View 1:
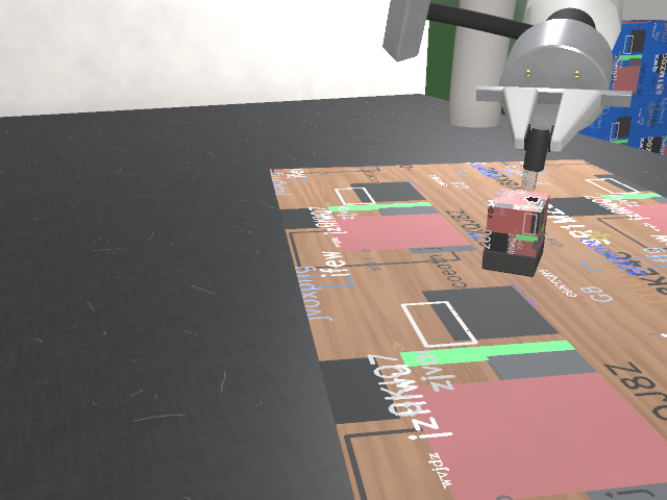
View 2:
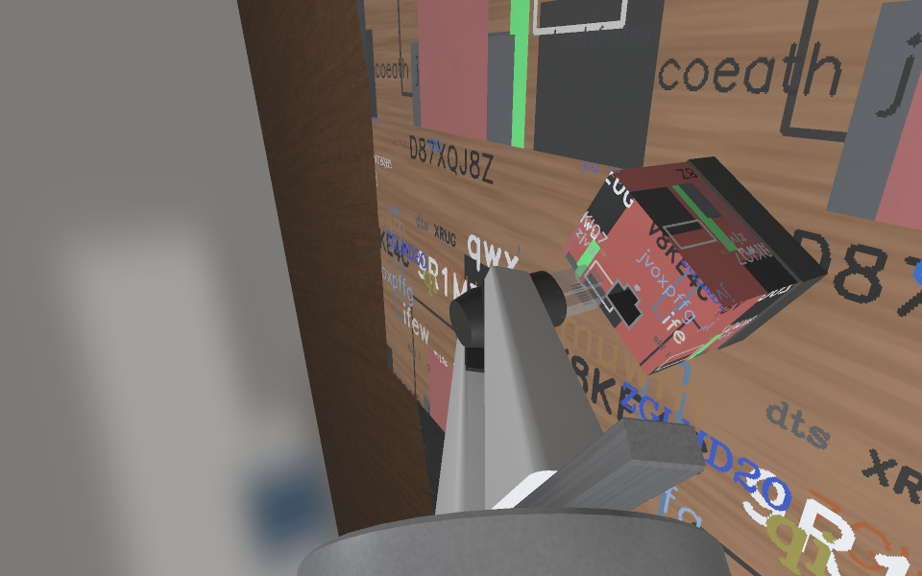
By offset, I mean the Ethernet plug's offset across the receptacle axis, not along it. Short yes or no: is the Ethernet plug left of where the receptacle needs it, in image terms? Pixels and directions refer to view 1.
Yes
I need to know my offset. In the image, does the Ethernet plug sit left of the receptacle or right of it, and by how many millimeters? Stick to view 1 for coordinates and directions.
Left of it, 3.6 mm
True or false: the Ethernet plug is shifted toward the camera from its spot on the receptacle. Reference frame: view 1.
True
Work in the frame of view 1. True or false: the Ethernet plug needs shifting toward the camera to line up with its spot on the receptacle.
False
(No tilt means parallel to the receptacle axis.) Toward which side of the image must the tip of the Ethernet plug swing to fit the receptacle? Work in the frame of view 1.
Right
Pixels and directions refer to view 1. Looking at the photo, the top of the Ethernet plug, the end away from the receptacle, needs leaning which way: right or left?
left
